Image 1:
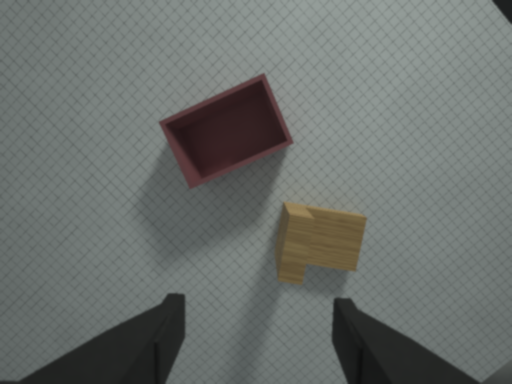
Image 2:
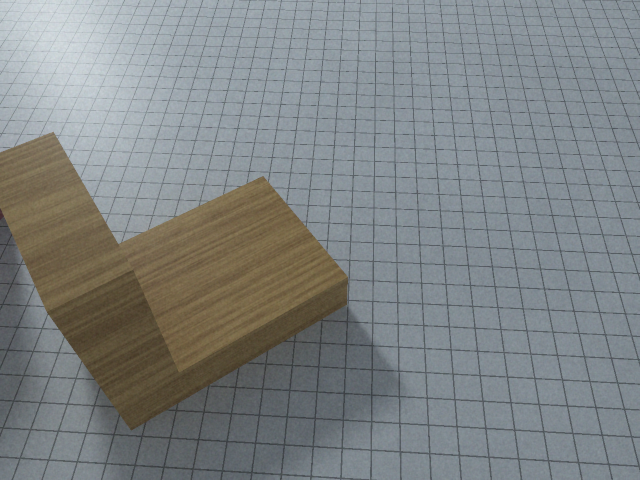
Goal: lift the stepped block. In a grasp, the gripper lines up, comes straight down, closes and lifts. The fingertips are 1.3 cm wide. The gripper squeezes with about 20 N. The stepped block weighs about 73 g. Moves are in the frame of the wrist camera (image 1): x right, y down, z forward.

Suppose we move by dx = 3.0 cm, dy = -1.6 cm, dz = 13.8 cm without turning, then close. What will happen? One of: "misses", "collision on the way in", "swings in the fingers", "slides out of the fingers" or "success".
success

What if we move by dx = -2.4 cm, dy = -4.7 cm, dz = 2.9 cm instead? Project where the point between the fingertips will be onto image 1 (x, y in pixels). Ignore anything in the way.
[203, 182]

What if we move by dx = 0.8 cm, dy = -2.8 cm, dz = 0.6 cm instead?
[279, 232]
